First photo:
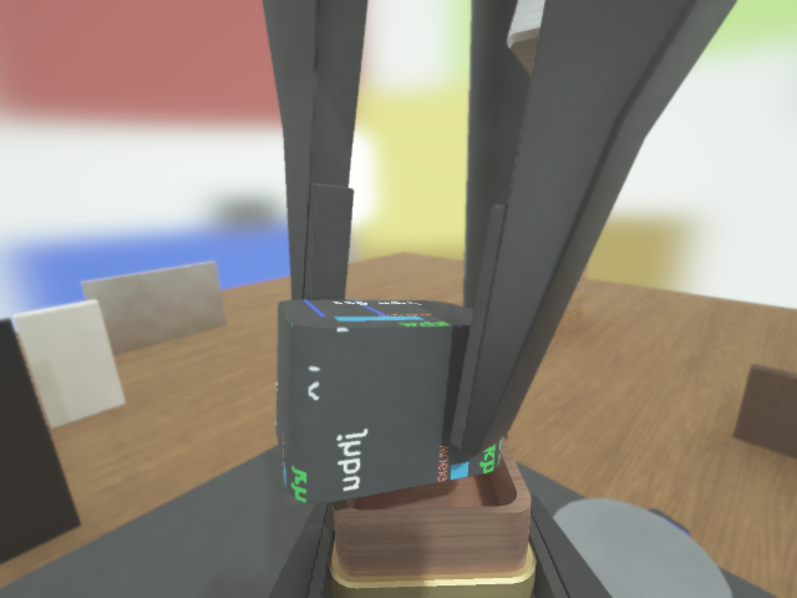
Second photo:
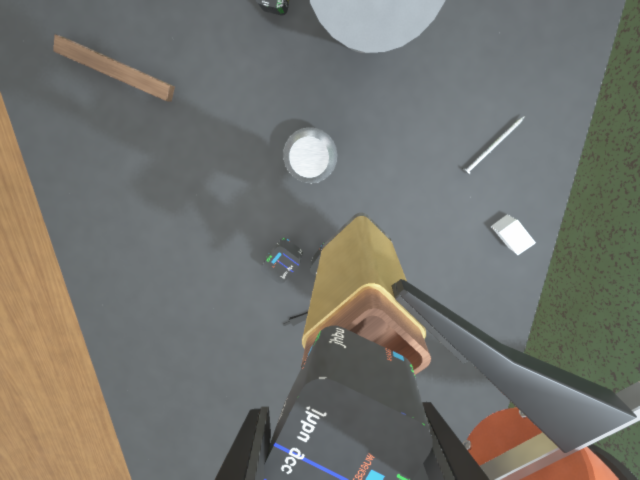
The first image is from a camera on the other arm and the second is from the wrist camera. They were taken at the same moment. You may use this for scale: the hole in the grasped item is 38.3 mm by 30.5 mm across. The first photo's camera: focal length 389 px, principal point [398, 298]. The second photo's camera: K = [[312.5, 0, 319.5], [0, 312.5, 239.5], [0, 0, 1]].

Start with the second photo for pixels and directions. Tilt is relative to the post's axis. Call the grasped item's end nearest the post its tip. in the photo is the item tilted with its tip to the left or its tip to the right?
right
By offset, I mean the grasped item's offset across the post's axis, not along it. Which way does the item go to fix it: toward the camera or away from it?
Toward the camera, 6.8 mm.
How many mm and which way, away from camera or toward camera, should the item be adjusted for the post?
6.8 mm toward the camera.
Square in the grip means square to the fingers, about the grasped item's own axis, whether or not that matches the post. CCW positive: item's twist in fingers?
-25.8°
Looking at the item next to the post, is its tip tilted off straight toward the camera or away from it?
Its tip is tilted off away from the camera.
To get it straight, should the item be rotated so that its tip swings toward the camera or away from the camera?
Toward the camera
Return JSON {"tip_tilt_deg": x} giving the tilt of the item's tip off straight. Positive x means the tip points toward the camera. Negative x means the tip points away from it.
{"tip_tilt_deg": -9.1}
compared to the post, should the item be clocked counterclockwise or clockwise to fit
clockwise
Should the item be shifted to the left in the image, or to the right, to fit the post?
It should be shifted to the right.
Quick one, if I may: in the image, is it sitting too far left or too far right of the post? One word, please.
left
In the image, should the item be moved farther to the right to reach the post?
Yes
